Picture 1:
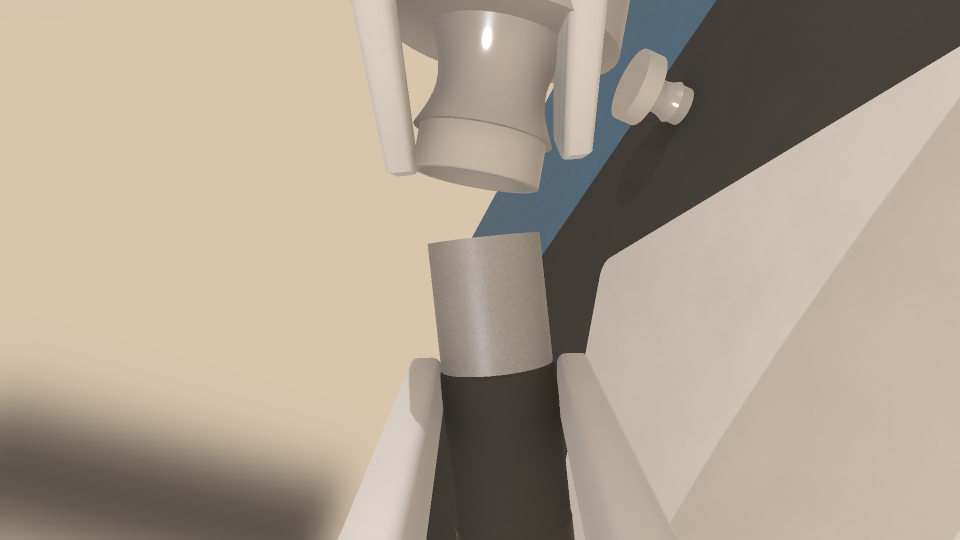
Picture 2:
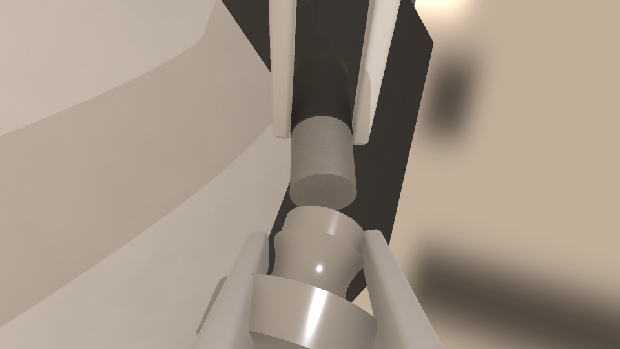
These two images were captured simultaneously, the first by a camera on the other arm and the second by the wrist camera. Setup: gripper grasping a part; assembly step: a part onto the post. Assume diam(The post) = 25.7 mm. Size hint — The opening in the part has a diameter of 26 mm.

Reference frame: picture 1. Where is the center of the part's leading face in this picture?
(475, 180)
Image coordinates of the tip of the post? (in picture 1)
(483, 238)
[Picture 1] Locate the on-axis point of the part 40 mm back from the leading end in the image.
(505, 10)
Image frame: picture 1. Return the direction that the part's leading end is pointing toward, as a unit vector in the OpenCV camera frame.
[-0.18, 0.98, 0.01]
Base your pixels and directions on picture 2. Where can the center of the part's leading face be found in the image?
(325, 228)
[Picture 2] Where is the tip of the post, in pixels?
(323, 194)
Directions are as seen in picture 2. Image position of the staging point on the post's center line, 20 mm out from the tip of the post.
(324, 241)
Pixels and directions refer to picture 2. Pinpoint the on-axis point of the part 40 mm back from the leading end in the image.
(292, 338)
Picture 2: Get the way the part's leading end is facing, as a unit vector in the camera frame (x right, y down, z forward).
[0.27, -0.77, 0.58]
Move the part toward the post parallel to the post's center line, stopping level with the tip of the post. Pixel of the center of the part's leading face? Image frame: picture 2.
(324, 197)
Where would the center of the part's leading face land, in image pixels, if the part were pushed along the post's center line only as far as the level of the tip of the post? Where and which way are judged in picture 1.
(481, 238)
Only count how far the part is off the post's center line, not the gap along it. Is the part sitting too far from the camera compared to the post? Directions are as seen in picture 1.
Yes
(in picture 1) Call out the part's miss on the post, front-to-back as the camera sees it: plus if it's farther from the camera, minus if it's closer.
+2 mm
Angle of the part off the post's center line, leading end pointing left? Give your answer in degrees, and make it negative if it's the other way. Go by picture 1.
16
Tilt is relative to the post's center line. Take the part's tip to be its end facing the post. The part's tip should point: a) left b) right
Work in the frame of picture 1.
b
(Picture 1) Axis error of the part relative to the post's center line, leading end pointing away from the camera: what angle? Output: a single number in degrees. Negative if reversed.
-1
